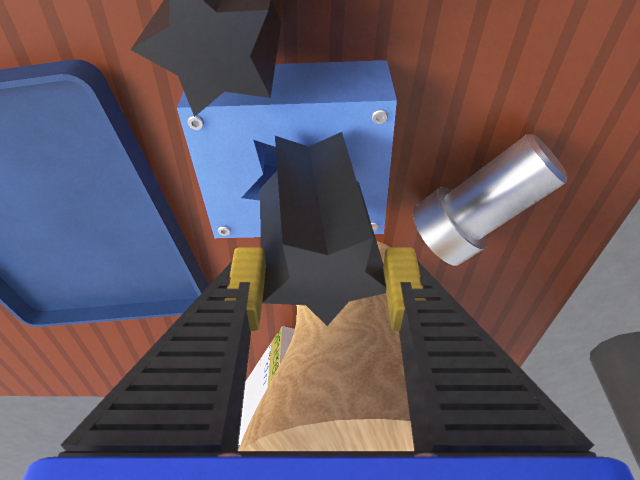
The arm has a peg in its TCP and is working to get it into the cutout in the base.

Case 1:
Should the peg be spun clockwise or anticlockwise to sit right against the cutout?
anticlockwise
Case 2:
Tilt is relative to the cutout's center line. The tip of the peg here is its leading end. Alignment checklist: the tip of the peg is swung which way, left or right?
left
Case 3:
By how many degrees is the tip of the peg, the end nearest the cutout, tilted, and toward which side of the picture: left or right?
6° to the left
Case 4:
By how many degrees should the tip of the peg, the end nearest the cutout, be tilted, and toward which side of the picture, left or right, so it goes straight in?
6° to the right
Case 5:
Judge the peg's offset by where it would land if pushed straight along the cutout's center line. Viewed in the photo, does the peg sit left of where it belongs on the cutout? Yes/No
No
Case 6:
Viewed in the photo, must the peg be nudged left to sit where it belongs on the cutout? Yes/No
Yes
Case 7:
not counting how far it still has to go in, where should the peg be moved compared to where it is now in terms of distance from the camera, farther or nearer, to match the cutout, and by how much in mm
farther, 10 mm
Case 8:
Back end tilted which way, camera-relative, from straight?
Toward the camera.
